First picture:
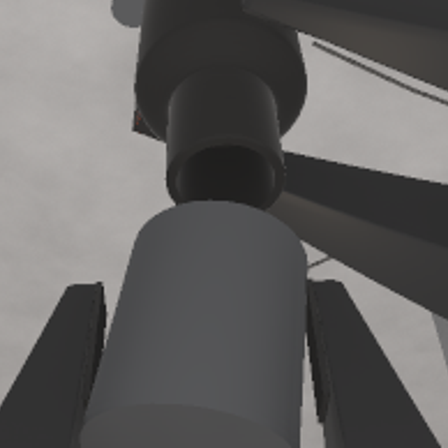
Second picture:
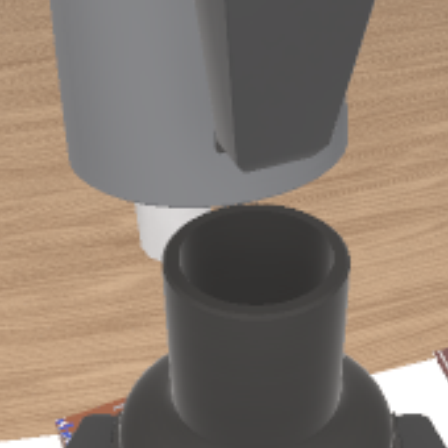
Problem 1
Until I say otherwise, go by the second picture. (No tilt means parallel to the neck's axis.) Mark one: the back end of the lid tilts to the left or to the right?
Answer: left
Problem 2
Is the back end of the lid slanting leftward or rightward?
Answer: It slants leftward.
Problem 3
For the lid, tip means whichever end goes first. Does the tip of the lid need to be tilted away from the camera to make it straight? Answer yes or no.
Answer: yes
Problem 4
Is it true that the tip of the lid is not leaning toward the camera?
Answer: No
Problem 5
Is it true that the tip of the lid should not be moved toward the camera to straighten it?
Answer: Yes
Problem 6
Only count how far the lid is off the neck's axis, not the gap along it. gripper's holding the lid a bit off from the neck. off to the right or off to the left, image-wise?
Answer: to the left
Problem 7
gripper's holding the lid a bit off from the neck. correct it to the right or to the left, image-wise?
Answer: to the right
